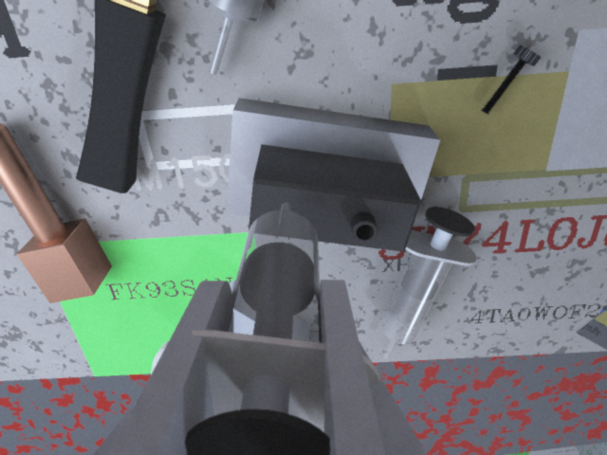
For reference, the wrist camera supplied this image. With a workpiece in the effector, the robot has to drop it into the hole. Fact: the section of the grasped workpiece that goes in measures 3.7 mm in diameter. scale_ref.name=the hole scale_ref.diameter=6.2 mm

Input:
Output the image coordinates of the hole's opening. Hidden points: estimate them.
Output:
x=365, y=232
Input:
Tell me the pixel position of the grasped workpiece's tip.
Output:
x=286, y=206
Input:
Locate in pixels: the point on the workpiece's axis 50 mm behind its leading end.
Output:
x=276, y=300
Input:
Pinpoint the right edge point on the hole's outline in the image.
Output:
x=374, y=231
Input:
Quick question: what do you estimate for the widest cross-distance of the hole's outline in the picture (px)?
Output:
18 px
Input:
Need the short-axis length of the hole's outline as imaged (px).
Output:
15 px
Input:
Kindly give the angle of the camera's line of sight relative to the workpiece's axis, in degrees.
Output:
25.1°
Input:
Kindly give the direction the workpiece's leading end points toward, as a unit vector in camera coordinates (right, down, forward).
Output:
[0.01, -0.46, 0.89]
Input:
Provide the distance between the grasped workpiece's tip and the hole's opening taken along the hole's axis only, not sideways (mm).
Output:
1.6 mm
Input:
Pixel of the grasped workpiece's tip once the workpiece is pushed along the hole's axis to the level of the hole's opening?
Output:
x=286, y=204
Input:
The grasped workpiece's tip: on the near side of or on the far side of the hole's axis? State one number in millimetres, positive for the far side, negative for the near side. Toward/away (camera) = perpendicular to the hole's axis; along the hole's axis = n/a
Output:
-13.7
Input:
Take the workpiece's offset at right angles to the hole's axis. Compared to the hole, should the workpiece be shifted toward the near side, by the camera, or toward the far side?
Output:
Toward the far side, 13.7 mm.
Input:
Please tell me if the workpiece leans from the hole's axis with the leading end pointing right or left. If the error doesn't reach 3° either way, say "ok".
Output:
ok
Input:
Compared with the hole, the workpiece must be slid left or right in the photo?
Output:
Right
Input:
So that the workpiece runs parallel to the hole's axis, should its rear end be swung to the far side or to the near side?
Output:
Far side
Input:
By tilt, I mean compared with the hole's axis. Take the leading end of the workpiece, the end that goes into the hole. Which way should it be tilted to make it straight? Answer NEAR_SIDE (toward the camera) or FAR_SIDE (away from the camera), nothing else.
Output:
NEAR_SIDE
